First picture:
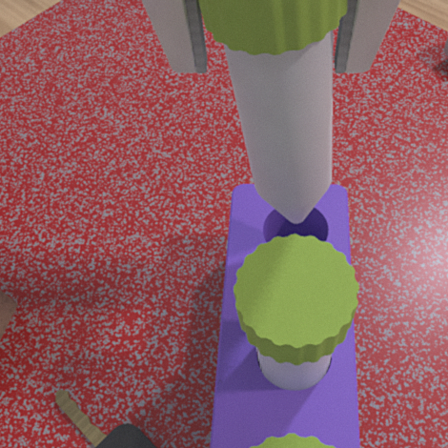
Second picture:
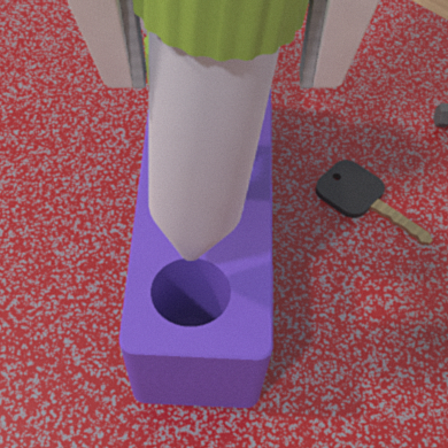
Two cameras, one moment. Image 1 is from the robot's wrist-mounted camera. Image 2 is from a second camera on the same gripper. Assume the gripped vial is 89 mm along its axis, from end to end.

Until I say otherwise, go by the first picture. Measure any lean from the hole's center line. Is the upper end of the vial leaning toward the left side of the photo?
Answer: Yes
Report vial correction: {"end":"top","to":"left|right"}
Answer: {"end":"top","to":"right"}
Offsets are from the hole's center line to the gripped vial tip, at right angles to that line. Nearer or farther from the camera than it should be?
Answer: nearer
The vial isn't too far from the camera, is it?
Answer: No, it isn't.
